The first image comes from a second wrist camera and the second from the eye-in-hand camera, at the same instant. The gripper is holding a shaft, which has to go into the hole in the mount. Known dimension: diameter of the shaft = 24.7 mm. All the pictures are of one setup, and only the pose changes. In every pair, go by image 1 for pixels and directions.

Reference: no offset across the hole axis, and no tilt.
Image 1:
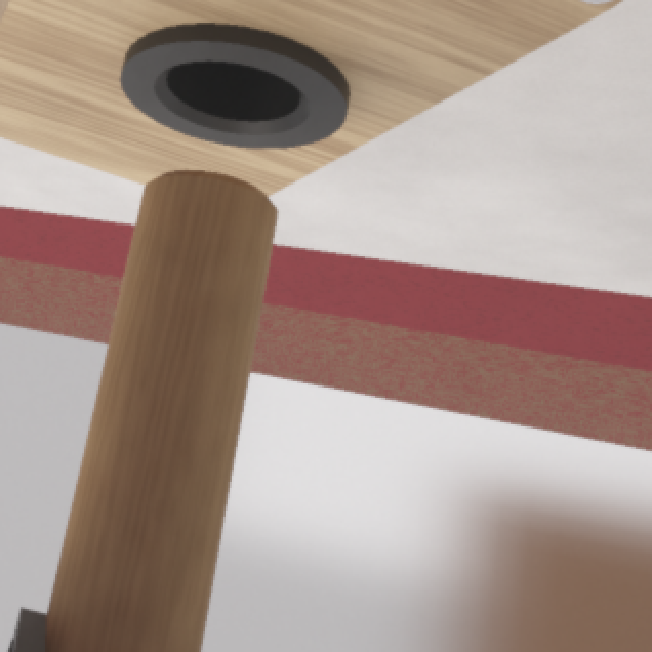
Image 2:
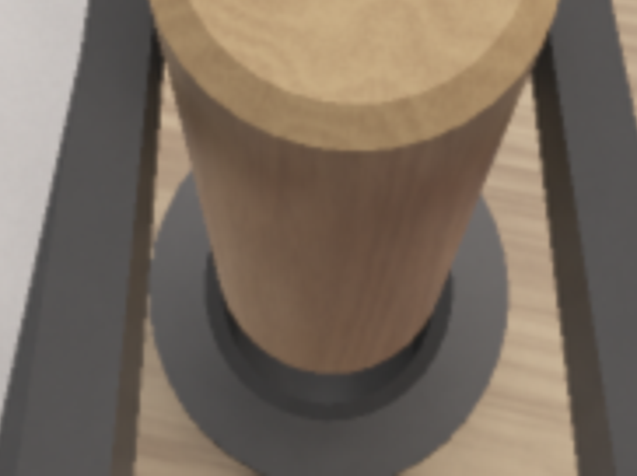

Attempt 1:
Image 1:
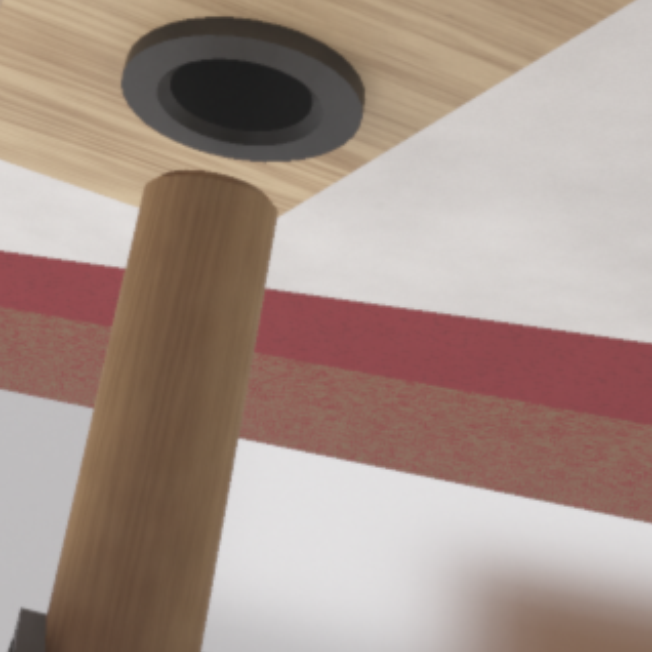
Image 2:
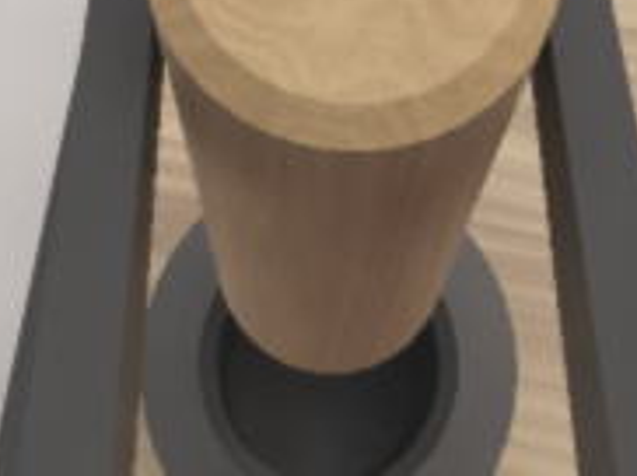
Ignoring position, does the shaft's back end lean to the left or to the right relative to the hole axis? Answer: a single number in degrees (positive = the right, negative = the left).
0
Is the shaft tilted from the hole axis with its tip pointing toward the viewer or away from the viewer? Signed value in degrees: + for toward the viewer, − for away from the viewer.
4
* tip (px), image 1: (211, 193)
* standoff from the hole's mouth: 13 mm

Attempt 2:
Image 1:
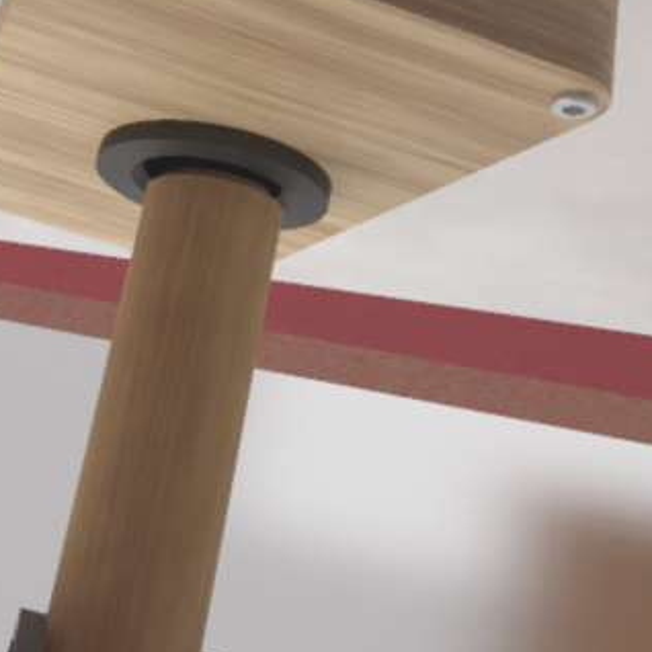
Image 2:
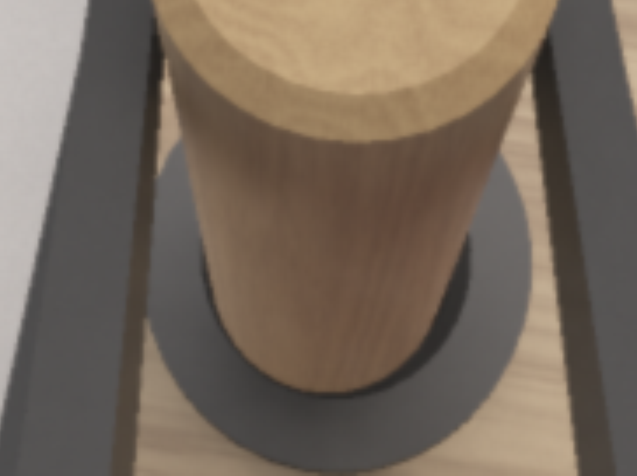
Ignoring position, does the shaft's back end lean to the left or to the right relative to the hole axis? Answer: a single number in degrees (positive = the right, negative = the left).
0
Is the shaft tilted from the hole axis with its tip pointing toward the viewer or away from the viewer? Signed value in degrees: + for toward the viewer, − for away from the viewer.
1
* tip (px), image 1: (216, 191)
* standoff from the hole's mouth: 1 mm
